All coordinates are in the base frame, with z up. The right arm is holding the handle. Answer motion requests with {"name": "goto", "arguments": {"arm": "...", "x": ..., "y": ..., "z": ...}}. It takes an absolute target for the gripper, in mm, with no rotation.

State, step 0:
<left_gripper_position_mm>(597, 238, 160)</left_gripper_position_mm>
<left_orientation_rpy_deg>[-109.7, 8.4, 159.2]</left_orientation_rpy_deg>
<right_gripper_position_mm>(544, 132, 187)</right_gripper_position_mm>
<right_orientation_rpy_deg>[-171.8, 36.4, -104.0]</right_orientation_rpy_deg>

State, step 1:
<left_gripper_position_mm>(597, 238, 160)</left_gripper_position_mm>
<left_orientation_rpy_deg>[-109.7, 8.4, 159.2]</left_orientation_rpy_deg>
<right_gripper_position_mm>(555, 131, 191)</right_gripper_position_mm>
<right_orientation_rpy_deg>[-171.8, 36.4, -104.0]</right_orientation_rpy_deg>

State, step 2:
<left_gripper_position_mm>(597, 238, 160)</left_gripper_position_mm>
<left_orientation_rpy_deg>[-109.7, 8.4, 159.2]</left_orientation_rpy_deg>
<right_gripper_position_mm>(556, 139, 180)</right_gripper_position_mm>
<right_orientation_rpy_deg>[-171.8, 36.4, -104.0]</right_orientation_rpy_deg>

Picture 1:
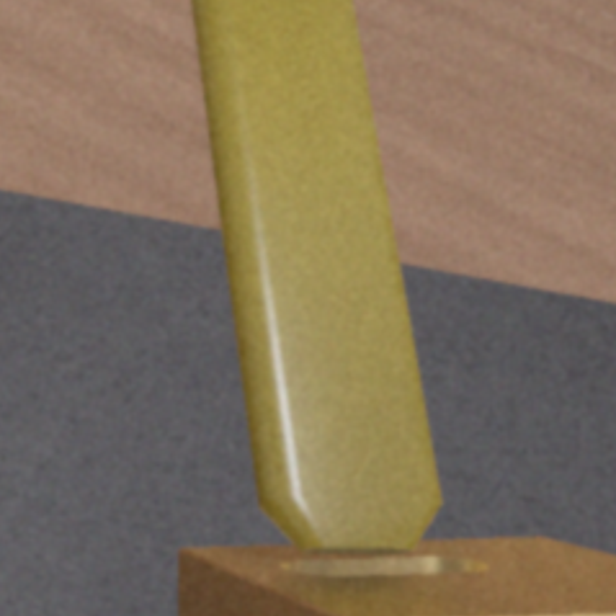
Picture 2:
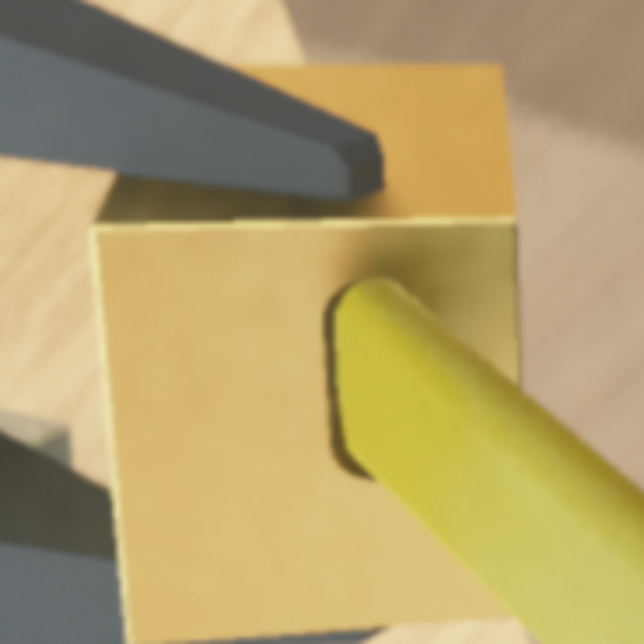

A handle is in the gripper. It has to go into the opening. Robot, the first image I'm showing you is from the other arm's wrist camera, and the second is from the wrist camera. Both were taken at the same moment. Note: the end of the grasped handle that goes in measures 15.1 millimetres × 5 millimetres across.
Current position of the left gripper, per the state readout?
(597, 238, 160)
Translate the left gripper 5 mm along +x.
{"name": "goto", "arguments": {"arm": "left", "x": 602, "y": 238, "z": 160}}
